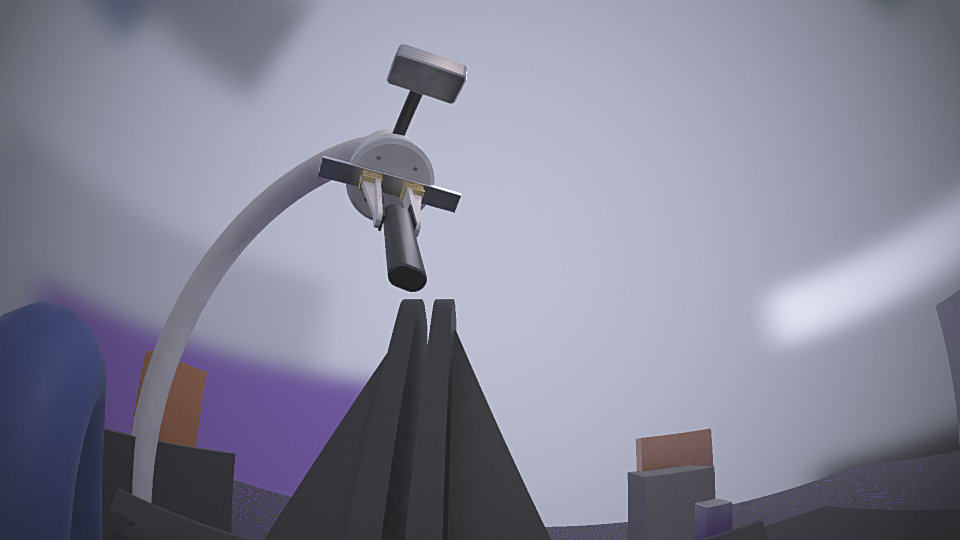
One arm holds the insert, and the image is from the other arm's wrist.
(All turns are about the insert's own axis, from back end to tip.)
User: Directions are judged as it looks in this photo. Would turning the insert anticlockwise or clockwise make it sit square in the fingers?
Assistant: anticlockwise

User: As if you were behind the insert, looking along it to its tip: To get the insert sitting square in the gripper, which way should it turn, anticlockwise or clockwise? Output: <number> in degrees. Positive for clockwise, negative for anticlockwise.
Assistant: 10.6

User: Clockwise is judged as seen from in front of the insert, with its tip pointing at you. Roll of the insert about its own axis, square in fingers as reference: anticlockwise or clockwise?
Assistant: clockwise
